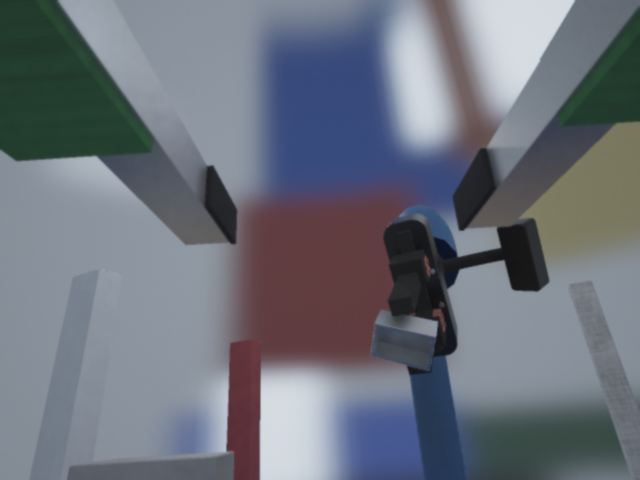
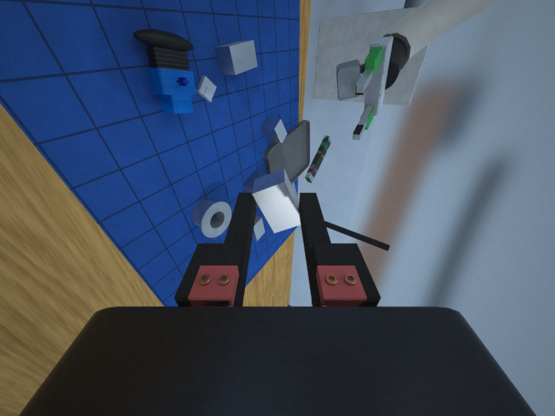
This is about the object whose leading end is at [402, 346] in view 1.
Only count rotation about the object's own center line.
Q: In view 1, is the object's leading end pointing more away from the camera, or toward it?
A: toward
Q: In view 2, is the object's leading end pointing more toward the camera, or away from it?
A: away
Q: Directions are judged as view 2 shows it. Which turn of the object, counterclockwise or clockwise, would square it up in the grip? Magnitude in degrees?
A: 23° clockwise
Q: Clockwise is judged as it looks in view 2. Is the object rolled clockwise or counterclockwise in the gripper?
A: counterclockwise
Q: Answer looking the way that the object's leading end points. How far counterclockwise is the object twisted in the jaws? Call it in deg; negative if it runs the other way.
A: 23
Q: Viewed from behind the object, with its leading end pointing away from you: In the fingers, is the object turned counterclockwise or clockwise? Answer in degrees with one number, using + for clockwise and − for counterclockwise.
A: -23
